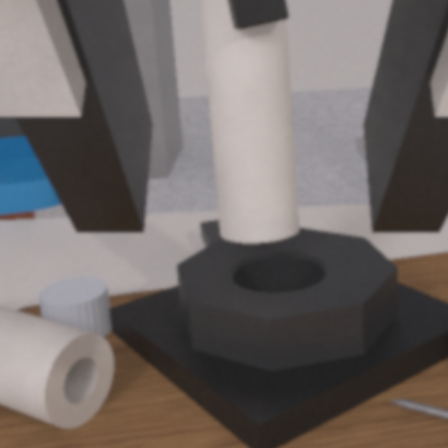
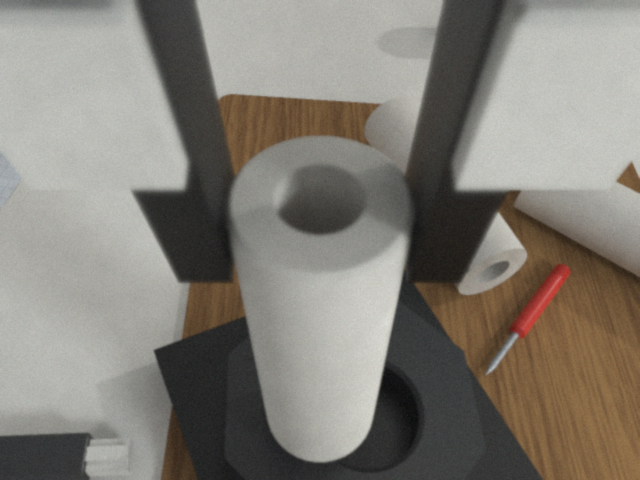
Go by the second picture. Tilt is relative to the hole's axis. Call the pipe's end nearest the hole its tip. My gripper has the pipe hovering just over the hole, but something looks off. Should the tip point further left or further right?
Further left.
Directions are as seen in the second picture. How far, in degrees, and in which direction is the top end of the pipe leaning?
5° to the left
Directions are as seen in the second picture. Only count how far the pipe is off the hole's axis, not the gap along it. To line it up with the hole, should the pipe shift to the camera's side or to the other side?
the other side
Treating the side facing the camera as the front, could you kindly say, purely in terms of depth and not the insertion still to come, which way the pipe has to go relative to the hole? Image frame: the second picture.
Toward the back
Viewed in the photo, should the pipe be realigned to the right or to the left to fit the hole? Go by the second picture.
Right
